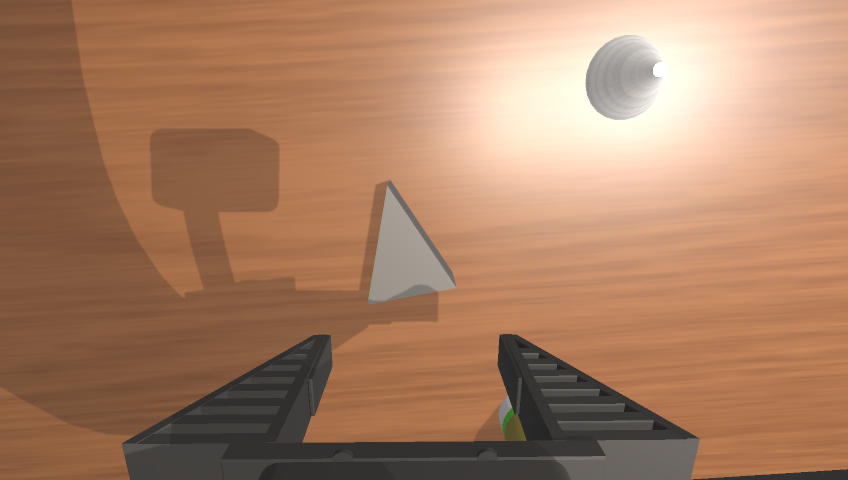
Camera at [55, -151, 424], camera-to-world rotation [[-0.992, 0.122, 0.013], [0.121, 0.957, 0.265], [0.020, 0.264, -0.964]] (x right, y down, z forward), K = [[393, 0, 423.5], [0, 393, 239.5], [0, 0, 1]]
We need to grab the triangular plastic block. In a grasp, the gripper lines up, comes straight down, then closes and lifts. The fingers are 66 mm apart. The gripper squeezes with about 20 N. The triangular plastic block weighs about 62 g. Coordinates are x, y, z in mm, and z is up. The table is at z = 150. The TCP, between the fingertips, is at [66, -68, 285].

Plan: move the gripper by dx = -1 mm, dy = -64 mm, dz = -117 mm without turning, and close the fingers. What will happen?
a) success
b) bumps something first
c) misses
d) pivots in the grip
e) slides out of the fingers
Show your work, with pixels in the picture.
Open fingertips: [352, 163] and [455, 164]
Their height above the table: 18 mm
Way in: clear.
Between the pads: nothing. They close 5 mm to the side of it.
Answer: c

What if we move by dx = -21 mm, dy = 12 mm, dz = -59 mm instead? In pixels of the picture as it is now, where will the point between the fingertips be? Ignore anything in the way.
[455, 308]

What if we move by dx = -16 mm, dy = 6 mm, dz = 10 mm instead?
[459, 372]
